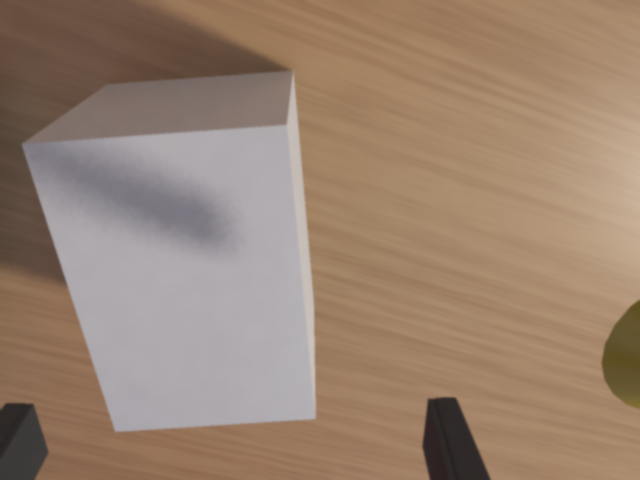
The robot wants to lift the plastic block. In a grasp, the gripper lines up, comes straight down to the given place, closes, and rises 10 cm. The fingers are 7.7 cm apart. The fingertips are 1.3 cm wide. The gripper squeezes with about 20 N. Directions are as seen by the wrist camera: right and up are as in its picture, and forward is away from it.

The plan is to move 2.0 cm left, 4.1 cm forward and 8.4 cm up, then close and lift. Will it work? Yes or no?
No

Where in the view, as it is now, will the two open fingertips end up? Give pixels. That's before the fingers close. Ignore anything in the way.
[43, 72] and [324, 71]

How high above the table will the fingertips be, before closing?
3.3 cm

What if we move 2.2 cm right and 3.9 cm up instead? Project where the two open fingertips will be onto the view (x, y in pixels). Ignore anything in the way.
[152, 233] and [533, 230]

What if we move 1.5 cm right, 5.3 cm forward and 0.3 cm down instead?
[183, 377] and [443, 373]

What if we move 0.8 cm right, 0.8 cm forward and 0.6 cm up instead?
[97, 389] and [454, 384]
